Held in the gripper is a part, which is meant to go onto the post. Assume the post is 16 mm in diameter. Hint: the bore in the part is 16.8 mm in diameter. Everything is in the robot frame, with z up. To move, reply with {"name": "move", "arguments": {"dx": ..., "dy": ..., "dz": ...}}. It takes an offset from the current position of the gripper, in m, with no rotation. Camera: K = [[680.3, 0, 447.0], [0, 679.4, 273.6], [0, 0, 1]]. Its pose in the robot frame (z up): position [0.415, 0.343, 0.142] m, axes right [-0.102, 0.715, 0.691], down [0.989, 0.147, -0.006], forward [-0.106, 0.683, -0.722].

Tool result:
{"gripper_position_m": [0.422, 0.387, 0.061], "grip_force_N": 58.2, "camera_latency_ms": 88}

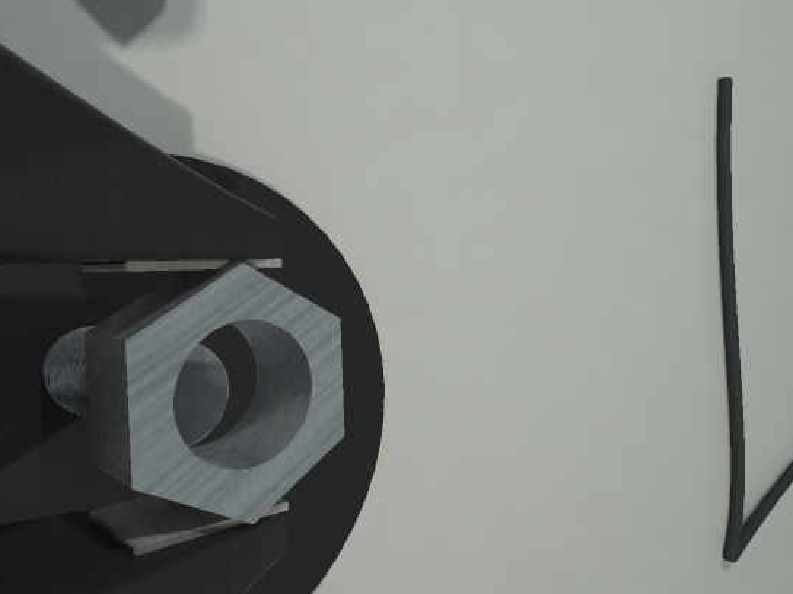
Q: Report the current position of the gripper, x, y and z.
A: [0.422, 0.387, 0.061]

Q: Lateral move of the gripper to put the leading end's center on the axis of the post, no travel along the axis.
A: {"name": "move", "arguments": {"dx": 0.003, "dy": 0.003, "dz": 0.000}}
